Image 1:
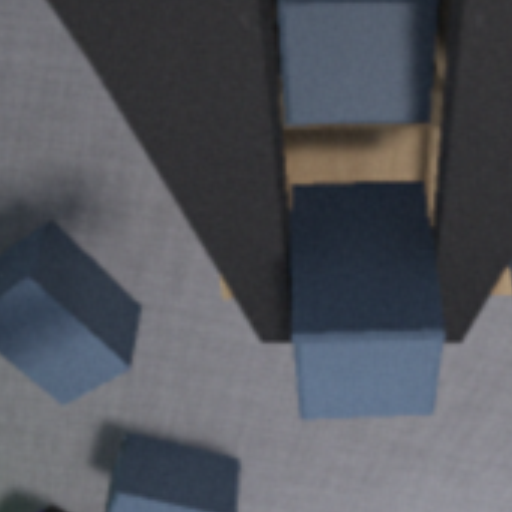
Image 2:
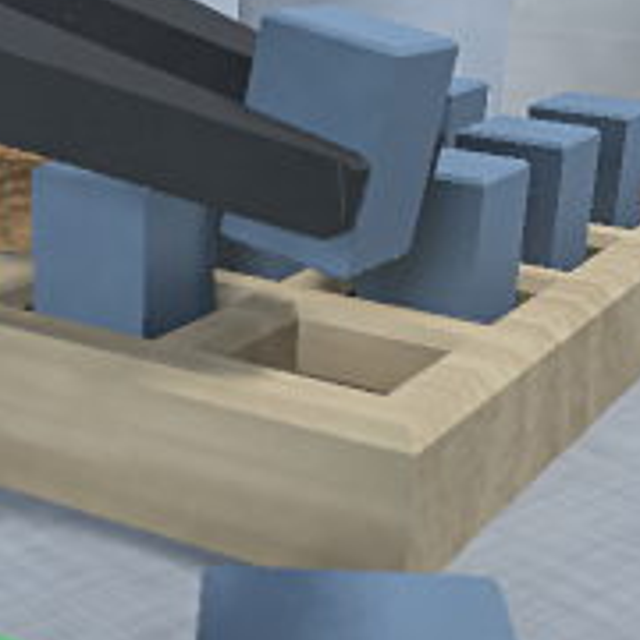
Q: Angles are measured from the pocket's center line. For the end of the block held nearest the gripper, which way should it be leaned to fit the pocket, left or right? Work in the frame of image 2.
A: left

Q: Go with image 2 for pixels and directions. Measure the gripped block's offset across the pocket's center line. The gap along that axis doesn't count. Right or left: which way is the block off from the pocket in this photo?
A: It's off to the left.

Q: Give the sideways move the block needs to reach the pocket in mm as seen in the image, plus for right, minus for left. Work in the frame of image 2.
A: +2.7 mm

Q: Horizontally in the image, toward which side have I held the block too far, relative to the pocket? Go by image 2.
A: The left.

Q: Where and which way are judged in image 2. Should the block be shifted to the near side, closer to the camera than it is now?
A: Yes

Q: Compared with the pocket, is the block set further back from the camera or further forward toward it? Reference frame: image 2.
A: Further back

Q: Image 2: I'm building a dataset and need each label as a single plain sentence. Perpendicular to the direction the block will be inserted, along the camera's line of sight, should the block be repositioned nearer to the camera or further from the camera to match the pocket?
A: It should be repositioned nearer to the camera.

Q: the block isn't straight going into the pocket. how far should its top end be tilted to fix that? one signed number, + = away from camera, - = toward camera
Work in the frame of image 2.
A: +3°
